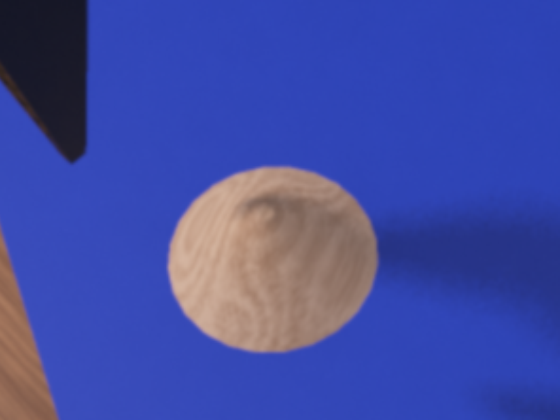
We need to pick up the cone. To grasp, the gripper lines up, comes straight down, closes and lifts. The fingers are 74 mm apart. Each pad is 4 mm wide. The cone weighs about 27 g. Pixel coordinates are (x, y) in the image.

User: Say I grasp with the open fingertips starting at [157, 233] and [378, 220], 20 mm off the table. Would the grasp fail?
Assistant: Yes.
